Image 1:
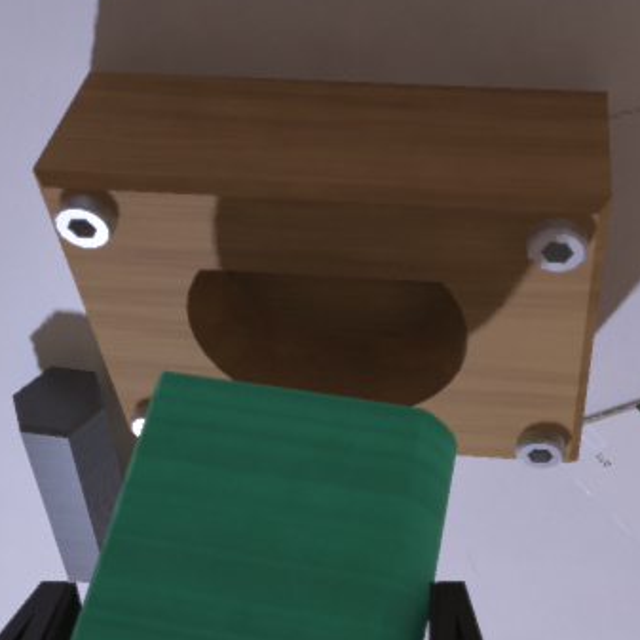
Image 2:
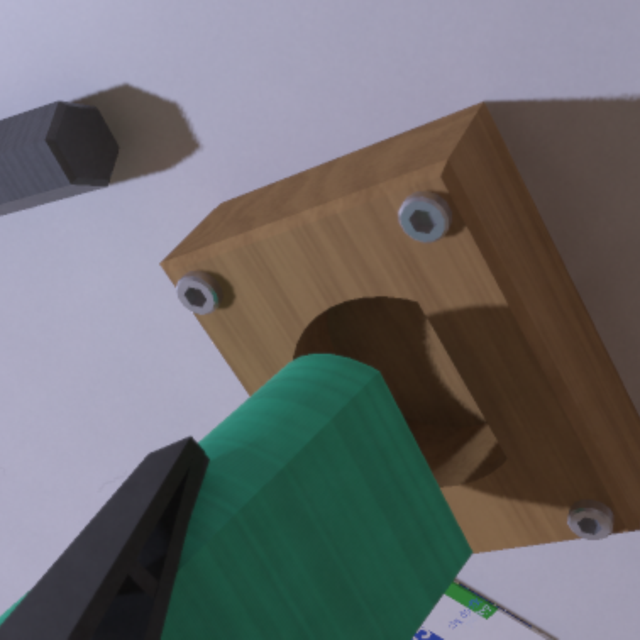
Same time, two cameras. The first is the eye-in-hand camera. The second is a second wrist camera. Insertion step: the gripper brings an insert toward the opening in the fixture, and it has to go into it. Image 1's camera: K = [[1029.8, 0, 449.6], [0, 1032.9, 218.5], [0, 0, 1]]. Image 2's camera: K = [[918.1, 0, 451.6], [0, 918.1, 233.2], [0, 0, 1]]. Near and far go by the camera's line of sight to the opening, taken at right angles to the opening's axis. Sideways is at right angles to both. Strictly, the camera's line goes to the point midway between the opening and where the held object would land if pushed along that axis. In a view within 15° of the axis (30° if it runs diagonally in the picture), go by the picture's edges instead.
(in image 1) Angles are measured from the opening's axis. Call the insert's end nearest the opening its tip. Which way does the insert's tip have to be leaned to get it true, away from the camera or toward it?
Away
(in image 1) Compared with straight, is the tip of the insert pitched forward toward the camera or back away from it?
The tip is pitched forward toward the camera.
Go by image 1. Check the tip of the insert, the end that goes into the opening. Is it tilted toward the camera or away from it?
Toward the camera
